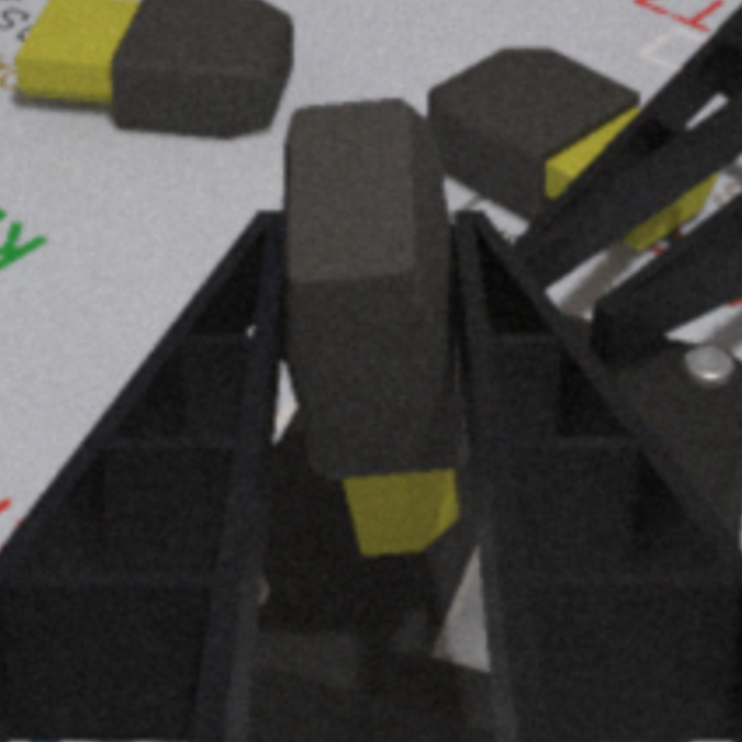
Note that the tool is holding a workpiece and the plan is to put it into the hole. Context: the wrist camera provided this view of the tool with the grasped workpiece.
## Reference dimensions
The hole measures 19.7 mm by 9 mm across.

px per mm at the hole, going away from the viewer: 8.1
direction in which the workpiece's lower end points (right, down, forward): [0.13, 0.71, 0.69]
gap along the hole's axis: 16.4 mm
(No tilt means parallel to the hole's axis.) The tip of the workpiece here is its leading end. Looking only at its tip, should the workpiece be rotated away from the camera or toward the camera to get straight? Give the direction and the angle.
Toward the camera, 15.9°
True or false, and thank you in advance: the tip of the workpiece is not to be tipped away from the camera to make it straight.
True
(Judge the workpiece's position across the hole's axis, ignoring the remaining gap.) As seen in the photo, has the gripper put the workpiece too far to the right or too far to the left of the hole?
It has put it too far to the left.
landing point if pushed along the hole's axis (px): [407, 588]
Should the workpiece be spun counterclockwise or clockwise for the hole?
Clockwise
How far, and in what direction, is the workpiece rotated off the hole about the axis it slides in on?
19.6 degrees counterclockwise
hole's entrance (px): [522, 585]
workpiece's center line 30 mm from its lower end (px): [364, 252]
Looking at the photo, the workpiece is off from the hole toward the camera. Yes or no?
Yes
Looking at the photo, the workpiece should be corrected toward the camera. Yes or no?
No
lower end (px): [408, 455]
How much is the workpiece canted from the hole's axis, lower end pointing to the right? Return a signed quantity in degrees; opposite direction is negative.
6.4
